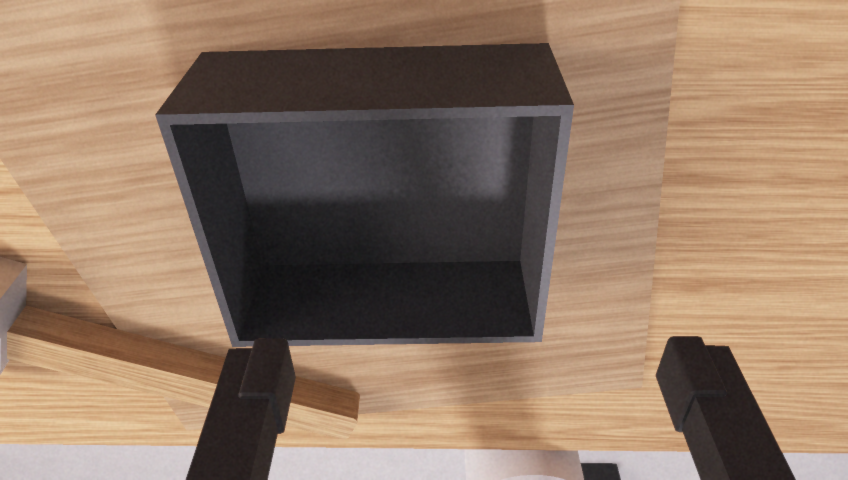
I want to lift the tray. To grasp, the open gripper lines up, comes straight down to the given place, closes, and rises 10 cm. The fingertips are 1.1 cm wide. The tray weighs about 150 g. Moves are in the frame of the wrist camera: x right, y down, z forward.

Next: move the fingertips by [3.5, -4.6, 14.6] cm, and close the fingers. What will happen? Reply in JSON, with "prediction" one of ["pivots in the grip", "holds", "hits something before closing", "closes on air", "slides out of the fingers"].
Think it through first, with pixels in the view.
Open fingertips: [434, 198] and [614, 197]
Their height above the table: 1.4 cm
Way in: clear.
The fingers overlap it by 4.2 cm from their tips.
Width at the pads: 0.3 cm
Once gripped, the pads press on it head-on.
Weight: about 150 g
Center of mass: [381, 194], 7.1 cm horizontally from the middle of where it's gripped
The pads can hold that.
Answer: {"prediction": "holds"}
